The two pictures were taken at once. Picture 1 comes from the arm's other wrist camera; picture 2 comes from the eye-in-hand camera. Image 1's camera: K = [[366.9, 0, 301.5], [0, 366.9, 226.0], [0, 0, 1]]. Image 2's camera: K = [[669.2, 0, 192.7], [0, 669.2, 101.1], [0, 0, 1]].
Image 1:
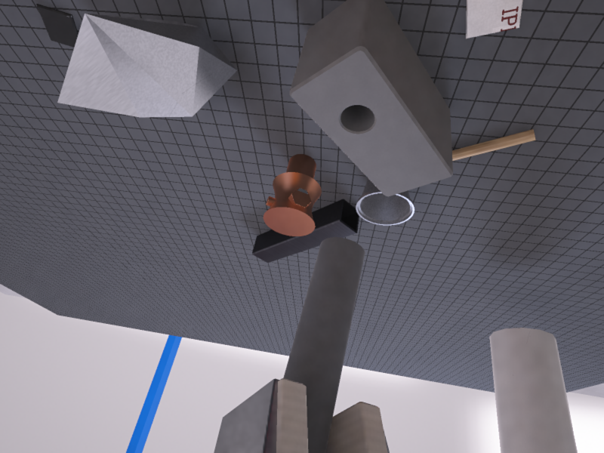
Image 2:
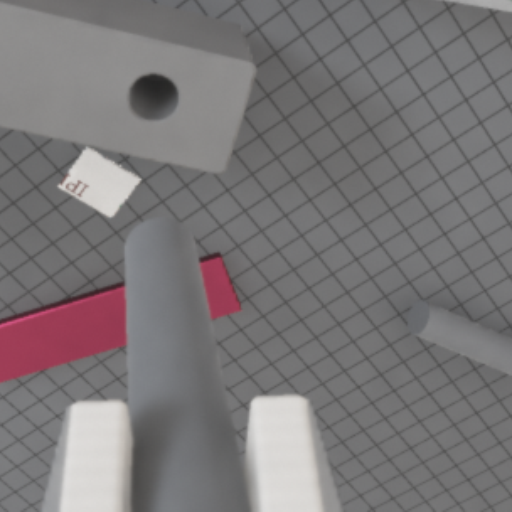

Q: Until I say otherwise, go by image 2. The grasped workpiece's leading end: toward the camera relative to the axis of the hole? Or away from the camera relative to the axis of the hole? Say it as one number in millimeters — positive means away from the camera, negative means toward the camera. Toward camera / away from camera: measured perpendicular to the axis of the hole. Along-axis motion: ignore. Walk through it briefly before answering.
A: Image 2: tip at (160, 248), hole at (153, 98)
Image 1: tip at (342, 250), hole at (357, 119)
Let g be the gap along the axis, d the offset away from image 2's camera, and s the offset to the right in image 2
s ≈ 3.6 mm
In image 2 it looks 28.4 mm out along the axis: 0.36 g + 0.93 d - 0.03 s = 28.4
In image 1 it looks 37.5 mm out along the axis: 0.66 g - 0.57 d - 0.48 s = 37.5
Solving: g = 64.4 mm, d = 5.7 mm
Answer: 5.7
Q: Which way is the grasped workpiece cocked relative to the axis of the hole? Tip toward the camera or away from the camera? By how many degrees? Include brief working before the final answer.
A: If it were straight, the grasped workpiece would be seen about 34° from end-on
It's seen about 32° from end-on
Its rear end leans 34 - 32 = 2° toward the camera, so its tip points away from the camera
Answer: away, 2°
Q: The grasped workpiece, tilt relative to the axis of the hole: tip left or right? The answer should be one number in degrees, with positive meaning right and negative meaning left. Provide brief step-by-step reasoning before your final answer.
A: Tip at (160, 248)
50 mm back along its center line: (186, 471)
If it were straight, that would be at (150, 481)
The difference has a component of 34.7 px right
At about 8.24 px/mm, that's 34.7 / 8.24 = 4.2 mm
Its rear end leans asin(4.2 / 50) = 5° that way, so its tip points left
Answer: -5
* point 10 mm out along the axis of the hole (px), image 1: (354, 137)
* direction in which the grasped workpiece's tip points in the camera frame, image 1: [0.26, -0.81, 0.53]
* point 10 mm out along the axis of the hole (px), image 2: (152, 112)
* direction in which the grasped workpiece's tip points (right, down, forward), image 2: [-0.11, -0.34, 0.94]
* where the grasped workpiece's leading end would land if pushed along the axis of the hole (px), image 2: (165, 119)
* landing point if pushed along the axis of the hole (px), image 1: (361, 106)
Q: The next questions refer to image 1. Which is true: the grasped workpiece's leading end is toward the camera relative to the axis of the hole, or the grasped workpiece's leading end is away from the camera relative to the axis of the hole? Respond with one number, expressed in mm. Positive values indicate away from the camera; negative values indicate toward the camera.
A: -6.8
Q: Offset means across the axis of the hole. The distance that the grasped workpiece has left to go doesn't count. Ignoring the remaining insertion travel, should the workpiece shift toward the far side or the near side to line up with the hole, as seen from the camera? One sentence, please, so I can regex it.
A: It should shift toward the far side.
